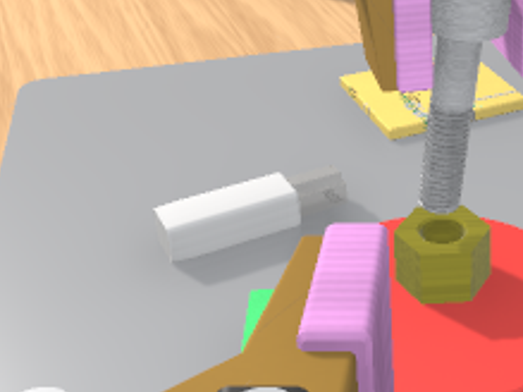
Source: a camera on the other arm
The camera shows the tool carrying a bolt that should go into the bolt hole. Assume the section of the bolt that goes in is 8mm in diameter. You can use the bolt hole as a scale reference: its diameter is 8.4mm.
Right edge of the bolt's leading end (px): [459, 204]
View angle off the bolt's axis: 57 degrees
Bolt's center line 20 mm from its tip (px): [451, 108]
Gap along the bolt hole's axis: 5.9 mm
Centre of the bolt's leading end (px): [438, 203]
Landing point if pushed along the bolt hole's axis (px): [439, 229]
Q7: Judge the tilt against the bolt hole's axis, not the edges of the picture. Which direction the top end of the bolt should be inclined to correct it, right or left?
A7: It should be inclined to the left.
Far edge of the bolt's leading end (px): [438, 191]
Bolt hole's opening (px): [442, 228]
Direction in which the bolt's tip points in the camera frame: [-0.12, 0.86, 0.49]
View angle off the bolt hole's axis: 56 degrees
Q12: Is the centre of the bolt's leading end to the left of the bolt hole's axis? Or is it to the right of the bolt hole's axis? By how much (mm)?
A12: 0.6 mm left
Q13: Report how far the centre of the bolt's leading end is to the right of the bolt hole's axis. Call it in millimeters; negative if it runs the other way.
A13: -0.6
